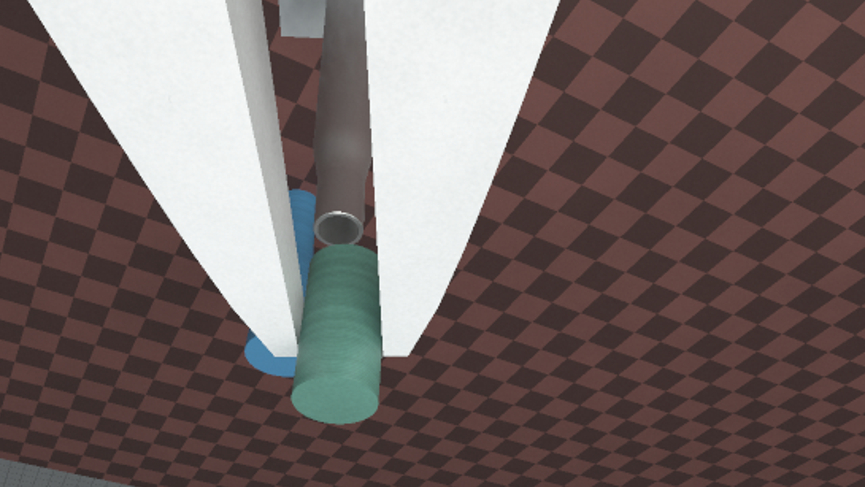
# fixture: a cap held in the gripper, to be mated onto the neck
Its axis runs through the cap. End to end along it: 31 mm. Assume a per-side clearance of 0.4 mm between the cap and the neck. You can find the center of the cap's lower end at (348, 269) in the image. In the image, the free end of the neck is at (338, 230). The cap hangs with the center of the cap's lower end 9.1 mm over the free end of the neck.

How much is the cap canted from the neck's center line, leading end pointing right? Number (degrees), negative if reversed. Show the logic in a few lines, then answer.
Leading end at (348, 269)
30 mm back along its center line: (335, 395)
If it were straight, that would be at (342, 395)
The difference has a component of 6.7 px left
At about 5.64 px/mm, that's 6.7 / 5.64 = 1.2 mm
Its rear end leans asin(1.2 / 30) = 2° that way, so its leading end points right
=> +2

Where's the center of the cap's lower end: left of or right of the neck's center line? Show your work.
Leading end at (348, 269), neck at (338, 230)
Gap along the axis ≈ 9.1 mm
Pushed straight on, it lands at (349, 236)
Its miss has a component of 11.7 px right
Scale that way ≈ 4.91 px/mm
Offset = 11.7 / 4.91 = 2.4 mm
=> right

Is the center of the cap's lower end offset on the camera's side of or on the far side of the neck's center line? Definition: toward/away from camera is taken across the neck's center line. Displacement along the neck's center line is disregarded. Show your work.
Leading end at (348, 269), neck at (338, 230)
Gap along the axis ≈ 9.1 mm
Pushed straight on, it lands at (349, 236)
Its miss has a component of 4.8 px away from the camera
Scale that way ≈ 3.43 px/mm
Offset = 4.8 / 3.43 = 1.4 mm
=> far side
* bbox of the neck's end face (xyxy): [313, 212, 363, 247]
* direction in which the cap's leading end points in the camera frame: [0.03, -0.81, 0.59]
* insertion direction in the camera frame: [-0.01, -0.80, 0.60]
